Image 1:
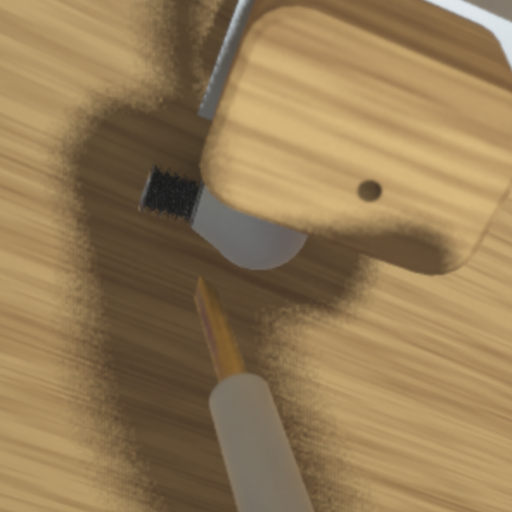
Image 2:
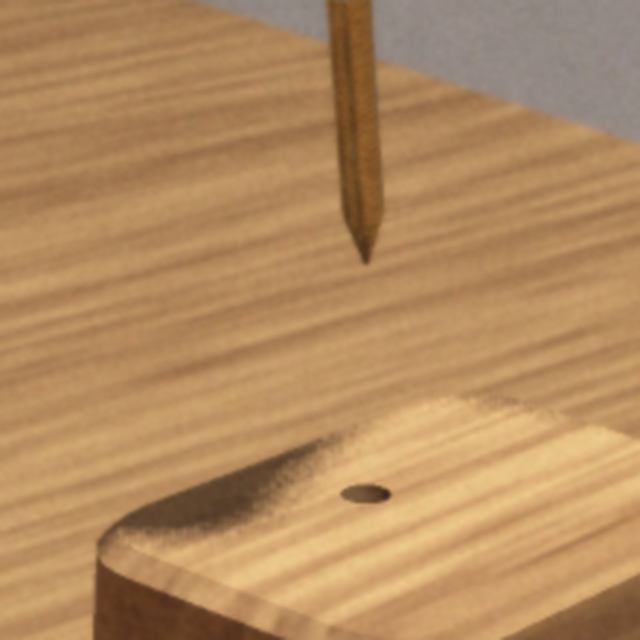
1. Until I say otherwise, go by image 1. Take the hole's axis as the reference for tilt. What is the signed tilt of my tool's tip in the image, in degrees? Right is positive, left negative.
-17°
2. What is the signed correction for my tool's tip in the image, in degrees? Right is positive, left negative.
17°
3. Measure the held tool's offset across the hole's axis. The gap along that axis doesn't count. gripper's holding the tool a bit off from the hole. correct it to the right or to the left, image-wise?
to the right
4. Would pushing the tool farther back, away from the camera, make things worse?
Yes
